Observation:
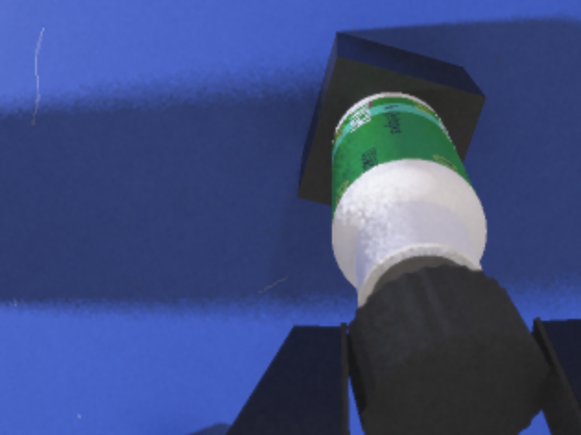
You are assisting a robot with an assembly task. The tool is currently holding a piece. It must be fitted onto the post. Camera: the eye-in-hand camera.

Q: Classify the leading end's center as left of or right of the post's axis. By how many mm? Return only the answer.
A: 0 mm

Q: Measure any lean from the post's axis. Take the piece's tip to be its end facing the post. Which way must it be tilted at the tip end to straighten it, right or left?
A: right

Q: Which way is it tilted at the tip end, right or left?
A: left

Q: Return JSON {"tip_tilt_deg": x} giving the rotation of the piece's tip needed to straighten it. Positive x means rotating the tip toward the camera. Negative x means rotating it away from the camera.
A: {"tip_tilt_deg": -7}

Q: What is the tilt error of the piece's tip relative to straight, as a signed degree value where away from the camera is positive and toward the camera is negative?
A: -7°

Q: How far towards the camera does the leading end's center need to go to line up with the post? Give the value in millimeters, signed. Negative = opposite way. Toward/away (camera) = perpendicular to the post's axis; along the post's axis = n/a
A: 0
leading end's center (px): (430, 337)
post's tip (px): (423, 302)
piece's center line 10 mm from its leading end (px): (448, 382)
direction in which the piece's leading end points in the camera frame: [-0.15, -0.41, 0.90]
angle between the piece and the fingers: 10°
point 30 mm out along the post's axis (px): (449, 427)
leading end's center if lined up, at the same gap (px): (430, 334)
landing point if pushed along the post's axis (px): (423, 304)
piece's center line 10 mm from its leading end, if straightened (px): (439, 378)
